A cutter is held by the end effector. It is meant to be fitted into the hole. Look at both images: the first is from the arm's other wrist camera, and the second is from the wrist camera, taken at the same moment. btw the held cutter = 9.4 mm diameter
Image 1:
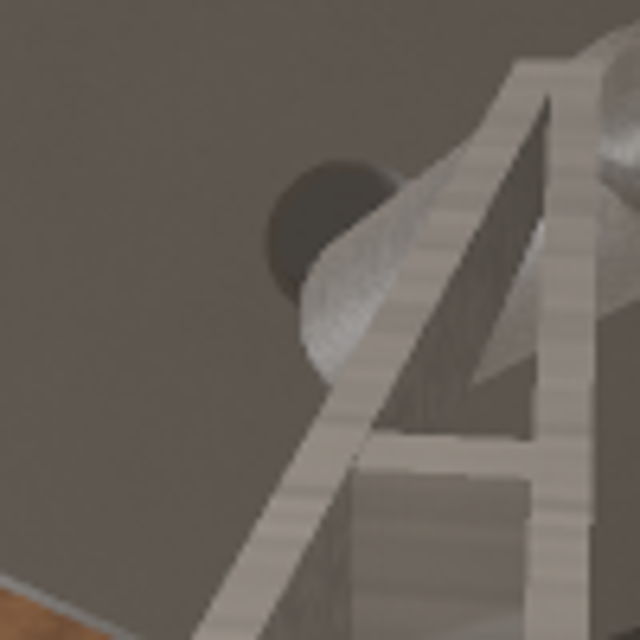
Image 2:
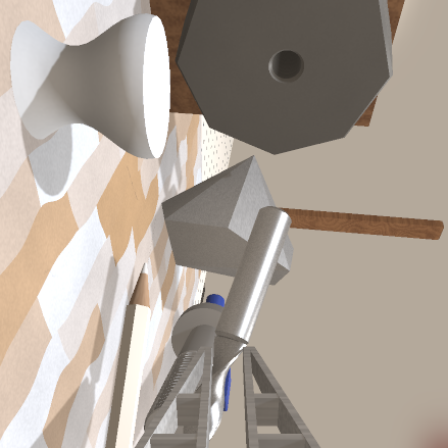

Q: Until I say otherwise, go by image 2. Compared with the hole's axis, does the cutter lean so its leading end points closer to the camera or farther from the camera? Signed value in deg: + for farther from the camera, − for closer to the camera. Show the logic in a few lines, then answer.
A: If it were straight, the cutter would be seen about 48° from end-on
It's seen about 65° from end-on
Its rear end leans 65 - 48 = 17° farther from the camera, so its leading end points closer to the camera
Answer: -17

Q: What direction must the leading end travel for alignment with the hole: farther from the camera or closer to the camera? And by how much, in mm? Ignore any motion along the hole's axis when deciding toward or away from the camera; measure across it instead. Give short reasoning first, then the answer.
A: Leading end at (276, 213), hole at (286, 66)
Gap along the axis ≈ 62.6 mm
Pushed straight in, it lands at (290, 63)
Its miss has a component of 3.0 px closer to the camera
Scale that way ≈ 2.96 px/mm
Offset = 3.0 / 2.96 = 1.0 mm
Answer: farther, 1.0 mm

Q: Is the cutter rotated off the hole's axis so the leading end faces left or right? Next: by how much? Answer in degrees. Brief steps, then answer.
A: Leading end at (276, 213)
50 mm back along its center line: (214, 385)
If it were straight, that would be at (260, 380)
The difference has a component of 47.5 px left
At about 4.05 px/mm, that's 47.5 / 4.05 = 11.7 mm
Its rear end leans asin(11.7 / 50) = 14° that way, so its leading end points right
Answer: right, 14°
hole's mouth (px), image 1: (349, 243)
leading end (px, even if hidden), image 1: (386, 322)
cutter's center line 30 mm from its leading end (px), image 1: (609, 179)
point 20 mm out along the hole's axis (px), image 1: (365, 258)
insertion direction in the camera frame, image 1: [0.02, -0.01, 1.00]
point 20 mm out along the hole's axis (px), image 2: (282, 109)
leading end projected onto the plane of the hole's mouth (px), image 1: (332, 257)

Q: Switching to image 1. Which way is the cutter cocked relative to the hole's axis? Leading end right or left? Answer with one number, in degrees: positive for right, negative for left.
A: -14

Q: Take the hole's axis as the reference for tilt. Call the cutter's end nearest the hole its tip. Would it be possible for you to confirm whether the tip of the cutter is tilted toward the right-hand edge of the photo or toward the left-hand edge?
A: It is tilted toward the left-hand edge.
